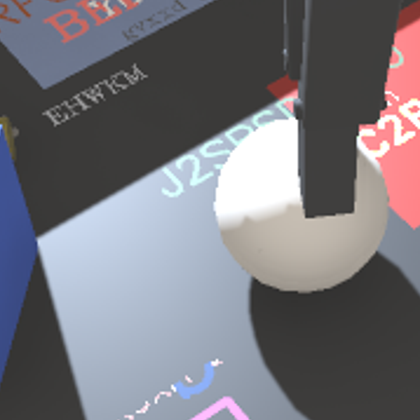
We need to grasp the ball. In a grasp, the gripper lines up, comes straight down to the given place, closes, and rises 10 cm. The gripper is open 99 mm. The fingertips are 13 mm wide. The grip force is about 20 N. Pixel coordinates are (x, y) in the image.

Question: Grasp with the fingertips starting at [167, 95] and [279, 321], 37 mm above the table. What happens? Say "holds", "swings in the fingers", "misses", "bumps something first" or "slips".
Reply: slips
